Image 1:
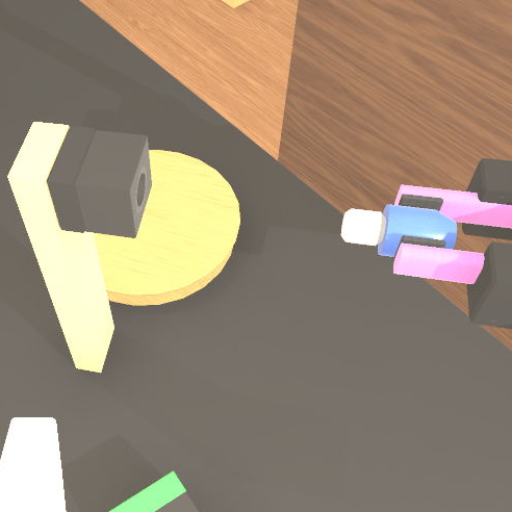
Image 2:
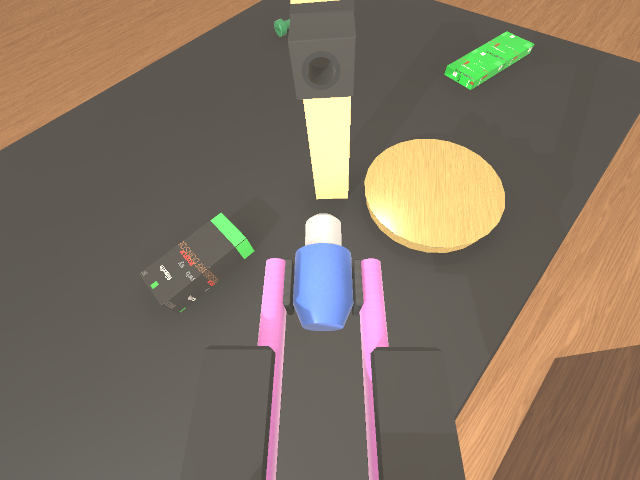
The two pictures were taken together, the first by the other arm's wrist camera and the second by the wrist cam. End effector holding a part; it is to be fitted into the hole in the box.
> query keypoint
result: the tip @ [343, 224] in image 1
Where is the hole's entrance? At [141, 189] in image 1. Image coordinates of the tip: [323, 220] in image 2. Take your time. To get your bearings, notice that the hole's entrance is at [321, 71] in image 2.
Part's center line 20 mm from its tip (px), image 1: [400, 231]
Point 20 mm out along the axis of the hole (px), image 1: [192, 195]
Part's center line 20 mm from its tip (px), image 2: [323, 272]
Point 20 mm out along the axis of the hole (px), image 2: [320, 100]
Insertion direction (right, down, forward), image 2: [0.01, -0.88, 0.47]
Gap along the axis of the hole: 75.9 mm
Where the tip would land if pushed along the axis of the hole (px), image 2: [323, 85]
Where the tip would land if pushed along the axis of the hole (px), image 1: [143, 199]
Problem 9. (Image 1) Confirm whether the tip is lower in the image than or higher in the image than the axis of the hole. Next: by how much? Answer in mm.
Lower, 3.8 mm
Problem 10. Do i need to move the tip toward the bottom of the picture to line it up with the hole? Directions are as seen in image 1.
No
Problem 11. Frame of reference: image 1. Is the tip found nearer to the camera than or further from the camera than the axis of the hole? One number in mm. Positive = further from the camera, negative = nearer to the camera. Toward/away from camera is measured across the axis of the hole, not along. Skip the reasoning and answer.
+5.8
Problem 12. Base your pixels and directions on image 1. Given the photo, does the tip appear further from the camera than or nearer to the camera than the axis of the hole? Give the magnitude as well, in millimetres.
Further, 5.8 mm
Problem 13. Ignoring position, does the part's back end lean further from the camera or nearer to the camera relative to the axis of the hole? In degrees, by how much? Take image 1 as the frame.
0 deg
